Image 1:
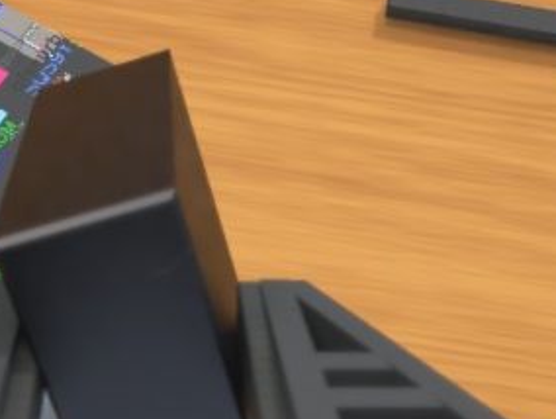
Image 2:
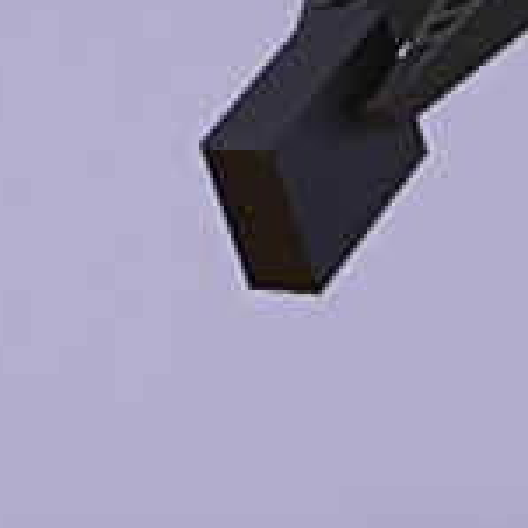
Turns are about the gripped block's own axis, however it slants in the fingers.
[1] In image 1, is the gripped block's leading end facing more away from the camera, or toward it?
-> Away
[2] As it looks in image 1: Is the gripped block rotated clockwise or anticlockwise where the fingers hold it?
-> Anticlockwise
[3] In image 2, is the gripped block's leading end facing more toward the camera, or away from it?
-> Toward
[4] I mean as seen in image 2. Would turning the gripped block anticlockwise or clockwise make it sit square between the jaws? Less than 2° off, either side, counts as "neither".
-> Anticlockwise
